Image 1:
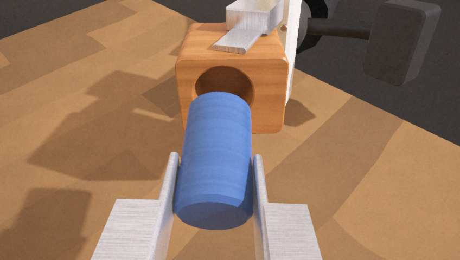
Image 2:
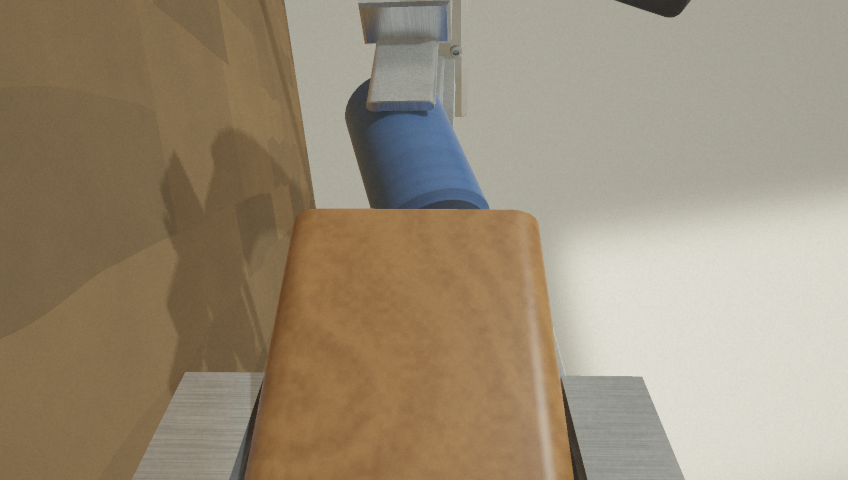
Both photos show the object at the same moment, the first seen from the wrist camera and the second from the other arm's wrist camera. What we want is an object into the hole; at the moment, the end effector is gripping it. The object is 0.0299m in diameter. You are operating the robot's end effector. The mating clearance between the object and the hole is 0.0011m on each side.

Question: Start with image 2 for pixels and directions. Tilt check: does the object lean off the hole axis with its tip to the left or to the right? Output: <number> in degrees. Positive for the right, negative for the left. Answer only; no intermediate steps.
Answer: +16
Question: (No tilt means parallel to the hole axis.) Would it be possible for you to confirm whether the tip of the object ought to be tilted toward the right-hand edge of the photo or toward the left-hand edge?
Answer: It ought to be tilted toward the left-hand edge.
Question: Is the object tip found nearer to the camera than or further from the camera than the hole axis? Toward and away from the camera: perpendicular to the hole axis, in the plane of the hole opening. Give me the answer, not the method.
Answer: Further
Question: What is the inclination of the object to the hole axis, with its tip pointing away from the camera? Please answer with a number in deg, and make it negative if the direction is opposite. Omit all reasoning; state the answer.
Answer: -1
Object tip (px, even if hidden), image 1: [219, 111]
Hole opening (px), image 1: [223, 95]
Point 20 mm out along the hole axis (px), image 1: [222, 115]
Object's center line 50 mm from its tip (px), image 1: [213, 209]
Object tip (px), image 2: [438, 234]
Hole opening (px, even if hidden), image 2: [429, 298]
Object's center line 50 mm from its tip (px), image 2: [393, 114]
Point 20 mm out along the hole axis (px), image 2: [429, 231]
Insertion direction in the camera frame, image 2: [-0.01, 0.80, -0.60]
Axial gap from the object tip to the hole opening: 19.8 mm
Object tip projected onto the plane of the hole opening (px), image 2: [438, 301]
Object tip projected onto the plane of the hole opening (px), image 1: [221, 91]
